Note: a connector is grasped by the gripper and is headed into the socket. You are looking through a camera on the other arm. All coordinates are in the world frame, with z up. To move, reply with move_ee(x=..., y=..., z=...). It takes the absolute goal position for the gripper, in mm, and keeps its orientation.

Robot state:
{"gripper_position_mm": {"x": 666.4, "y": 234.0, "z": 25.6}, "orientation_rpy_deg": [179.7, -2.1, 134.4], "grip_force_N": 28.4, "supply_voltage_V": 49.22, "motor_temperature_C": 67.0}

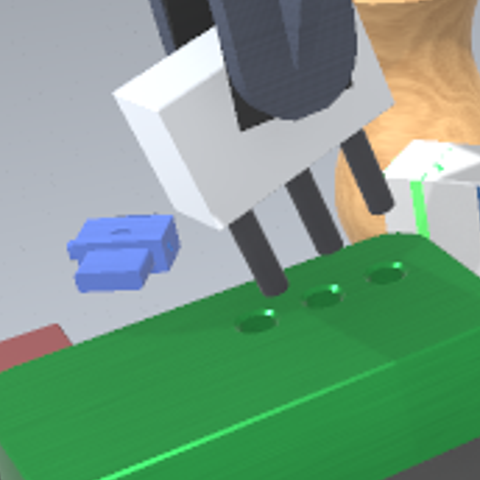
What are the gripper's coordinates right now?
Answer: {"x": 666.4, "y": 234.0, "z": 25.6}
